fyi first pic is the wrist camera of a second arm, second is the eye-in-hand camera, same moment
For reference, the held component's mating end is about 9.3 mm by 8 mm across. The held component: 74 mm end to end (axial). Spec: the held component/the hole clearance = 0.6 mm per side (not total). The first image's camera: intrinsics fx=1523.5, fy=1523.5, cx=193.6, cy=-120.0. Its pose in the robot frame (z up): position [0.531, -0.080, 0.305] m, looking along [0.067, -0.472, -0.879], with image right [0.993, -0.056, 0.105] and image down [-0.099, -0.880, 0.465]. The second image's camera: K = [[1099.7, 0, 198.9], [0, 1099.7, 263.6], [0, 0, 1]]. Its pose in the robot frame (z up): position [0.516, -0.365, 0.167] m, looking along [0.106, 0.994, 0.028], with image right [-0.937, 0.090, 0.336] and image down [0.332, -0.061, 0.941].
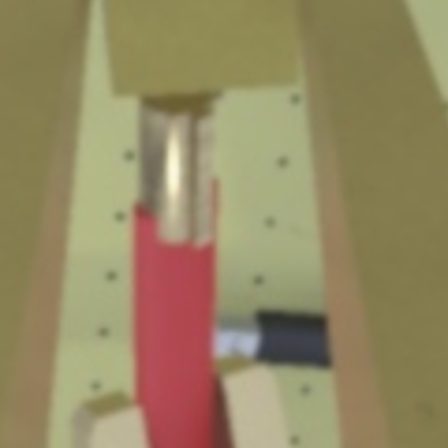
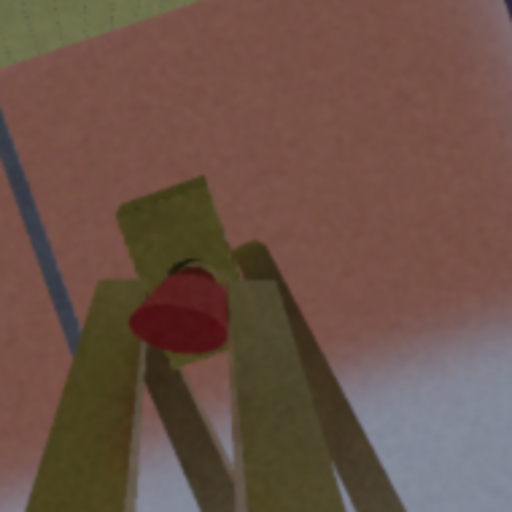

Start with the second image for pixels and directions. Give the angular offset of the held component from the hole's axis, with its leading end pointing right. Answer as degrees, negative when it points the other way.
2

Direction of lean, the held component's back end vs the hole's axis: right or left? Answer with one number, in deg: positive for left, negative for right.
2

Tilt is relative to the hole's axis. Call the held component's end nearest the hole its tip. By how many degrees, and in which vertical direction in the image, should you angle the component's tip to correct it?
7° up

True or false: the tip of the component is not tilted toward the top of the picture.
True

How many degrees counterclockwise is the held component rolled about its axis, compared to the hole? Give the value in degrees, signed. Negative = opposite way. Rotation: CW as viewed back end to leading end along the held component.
-30

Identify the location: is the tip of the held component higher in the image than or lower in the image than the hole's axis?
Higher

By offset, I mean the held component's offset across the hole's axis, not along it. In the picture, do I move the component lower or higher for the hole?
Move it lower in the picture.

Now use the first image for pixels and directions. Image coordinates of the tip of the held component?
[175, 93]

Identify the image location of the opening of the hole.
[189, 27]

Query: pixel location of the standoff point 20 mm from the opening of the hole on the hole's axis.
[192, 197]

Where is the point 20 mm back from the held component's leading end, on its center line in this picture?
[175, 243]

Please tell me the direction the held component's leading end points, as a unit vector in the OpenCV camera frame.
[0.01, -0.89, -0.46]

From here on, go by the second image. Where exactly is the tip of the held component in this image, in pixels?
[196, 284]

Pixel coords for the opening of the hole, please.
[190, 283]

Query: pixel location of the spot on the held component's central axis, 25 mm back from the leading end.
[192, 295]

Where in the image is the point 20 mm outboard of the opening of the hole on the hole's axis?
[190, 306]

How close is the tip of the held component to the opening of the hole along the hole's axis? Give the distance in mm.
8 mm

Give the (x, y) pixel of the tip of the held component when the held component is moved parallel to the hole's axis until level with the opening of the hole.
[196, 276]

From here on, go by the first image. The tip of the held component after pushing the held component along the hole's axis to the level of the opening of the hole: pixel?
[174, 23]

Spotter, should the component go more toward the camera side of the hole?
Yes

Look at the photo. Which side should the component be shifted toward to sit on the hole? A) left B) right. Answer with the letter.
B
